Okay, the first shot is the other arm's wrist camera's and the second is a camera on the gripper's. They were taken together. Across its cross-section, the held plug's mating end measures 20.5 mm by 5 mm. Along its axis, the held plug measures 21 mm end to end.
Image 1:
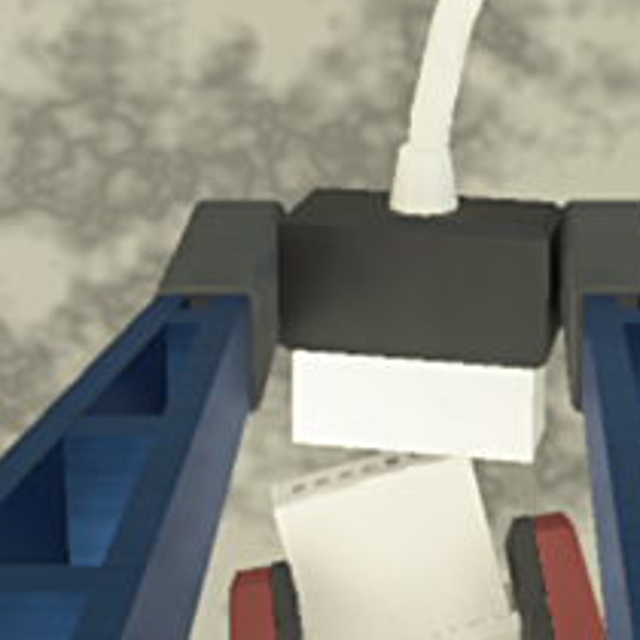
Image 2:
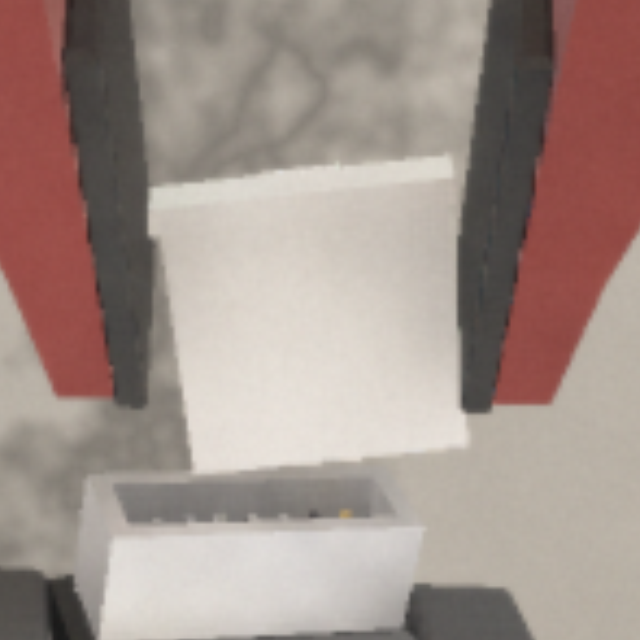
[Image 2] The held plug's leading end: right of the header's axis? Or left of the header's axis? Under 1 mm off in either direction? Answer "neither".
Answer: right
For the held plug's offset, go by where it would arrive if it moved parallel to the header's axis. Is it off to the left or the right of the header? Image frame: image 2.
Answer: right
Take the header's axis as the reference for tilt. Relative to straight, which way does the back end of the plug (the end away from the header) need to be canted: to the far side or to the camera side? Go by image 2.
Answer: Camera side
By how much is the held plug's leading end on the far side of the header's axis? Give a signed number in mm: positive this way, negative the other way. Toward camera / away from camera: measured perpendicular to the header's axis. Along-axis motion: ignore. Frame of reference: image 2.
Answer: 2.4
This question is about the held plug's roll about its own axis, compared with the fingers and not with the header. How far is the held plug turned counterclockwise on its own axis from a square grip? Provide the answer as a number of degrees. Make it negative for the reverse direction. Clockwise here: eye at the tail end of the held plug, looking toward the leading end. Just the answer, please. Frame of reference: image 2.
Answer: 1
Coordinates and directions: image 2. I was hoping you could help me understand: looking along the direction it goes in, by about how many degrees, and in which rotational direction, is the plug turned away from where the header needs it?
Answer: 17° clockwise
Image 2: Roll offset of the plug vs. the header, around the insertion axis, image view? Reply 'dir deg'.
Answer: cw 17
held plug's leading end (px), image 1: [369, 467]
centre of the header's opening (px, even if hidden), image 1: [420, 434]
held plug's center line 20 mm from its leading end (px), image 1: [415, 633]
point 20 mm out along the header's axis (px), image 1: [417, 622]
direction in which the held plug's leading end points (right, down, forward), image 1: [-0.23, -0.95, -0.22]
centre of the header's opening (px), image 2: [256, 500]
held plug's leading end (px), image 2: [330, 449]
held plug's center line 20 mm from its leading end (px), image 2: [301, 197]
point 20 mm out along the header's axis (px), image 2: [297, 262]
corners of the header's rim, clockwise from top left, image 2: [111, 484], [374, 476], [398, 516], [128, 525]
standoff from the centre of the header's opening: 4.1 mm
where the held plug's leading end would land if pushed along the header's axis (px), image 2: [322, 495]
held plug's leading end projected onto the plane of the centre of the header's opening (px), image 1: [369, 429]
